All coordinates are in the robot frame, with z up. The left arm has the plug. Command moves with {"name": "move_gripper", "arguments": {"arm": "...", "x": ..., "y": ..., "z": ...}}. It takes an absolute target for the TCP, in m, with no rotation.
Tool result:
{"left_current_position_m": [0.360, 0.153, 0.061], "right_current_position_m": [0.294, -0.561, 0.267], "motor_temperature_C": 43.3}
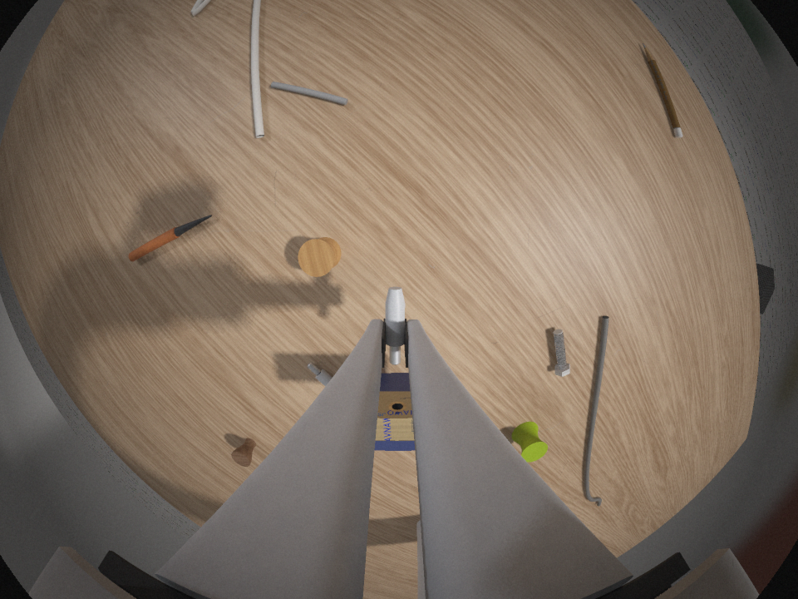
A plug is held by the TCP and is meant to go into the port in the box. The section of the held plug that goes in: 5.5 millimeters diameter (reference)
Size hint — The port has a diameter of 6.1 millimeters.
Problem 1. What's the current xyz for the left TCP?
[0.360, 0.153, 0.061]
